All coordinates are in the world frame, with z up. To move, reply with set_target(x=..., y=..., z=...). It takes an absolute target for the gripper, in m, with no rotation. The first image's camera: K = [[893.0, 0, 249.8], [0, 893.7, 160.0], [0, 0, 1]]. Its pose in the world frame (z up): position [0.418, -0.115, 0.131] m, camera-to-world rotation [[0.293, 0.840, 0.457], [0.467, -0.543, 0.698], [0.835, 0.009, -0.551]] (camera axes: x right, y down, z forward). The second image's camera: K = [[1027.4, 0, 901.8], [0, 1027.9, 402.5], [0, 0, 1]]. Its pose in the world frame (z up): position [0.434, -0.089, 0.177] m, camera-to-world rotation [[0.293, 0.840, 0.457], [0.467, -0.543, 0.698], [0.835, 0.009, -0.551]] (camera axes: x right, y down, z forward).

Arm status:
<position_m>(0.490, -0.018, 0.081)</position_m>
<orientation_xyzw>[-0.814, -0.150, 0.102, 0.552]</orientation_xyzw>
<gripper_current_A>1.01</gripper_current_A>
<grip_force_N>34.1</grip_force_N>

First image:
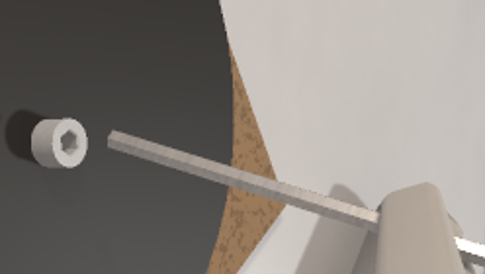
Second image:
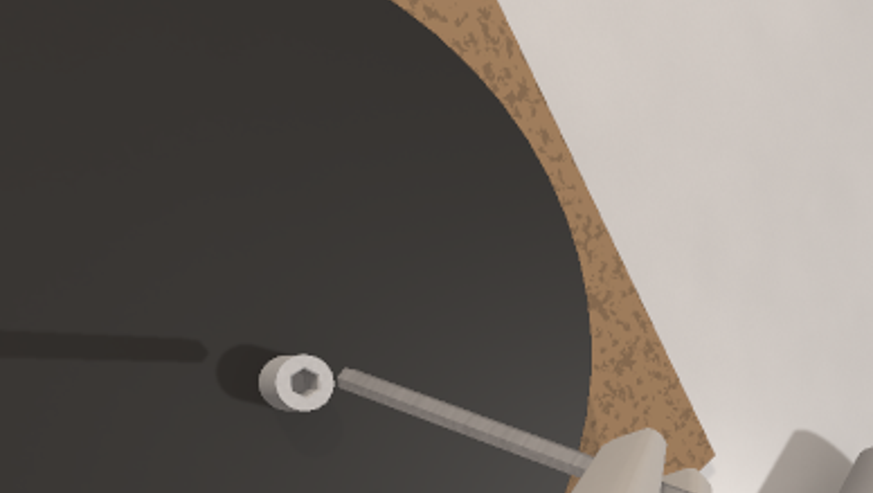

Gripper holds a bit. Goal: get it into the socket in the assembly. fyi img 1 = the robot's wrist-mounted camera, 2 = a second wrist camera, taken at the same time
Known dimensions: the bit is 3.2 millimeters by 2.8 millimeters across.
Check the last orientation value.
[-0.814, -0.150, 0.102, 0.552]

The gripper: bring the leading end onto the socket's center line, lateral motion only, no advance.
set_target(x=0.490, y=-0.020, z=0.081)
